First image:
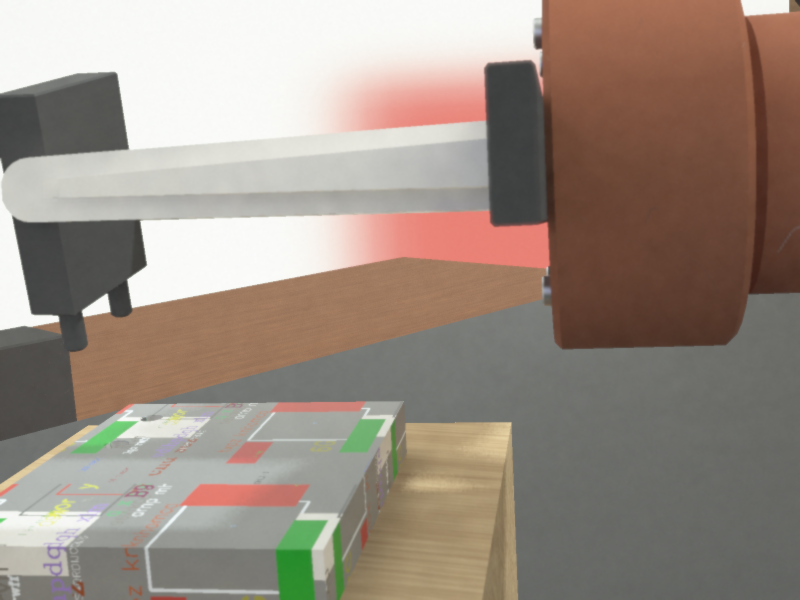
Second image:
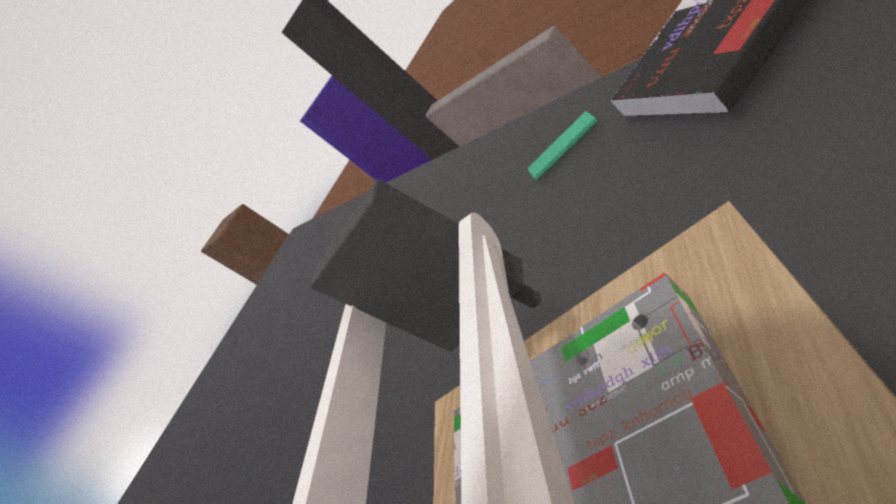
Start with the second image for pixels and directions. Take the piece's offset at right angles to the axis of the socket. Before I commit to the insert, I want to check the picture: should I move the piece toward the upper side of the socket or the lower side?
Move it toward the upper side in the picture.
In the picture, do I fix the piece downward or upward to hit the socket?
Fix it upward in the picture.
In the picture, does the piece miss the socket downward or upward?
It misses downward in the picture.
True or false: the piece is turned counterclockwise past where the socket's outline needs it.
False
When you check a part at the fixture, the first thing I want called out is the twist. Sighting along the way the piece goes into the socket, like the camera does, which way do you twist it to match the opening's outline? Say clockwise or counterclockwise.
counterclockwise
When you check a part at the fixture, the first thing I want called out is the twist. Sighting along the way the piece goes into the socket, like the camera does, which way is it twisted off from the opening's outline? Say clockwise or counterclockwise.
clockwise
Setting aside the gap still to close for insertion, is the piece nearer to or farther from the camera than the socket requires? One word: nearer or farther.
farther
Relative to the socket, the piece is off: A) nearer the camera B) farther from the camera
B
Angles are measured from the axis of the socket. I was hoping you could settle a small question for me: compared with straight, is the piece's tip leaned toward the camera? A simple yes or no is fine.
Yes
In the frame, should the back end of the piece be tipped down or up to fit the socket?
up
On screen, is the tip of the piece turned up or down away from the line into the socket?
up
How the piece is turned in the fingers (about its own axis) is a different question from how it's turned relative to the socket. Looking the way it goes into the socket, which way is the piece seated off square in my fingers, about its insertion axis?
Clockwise
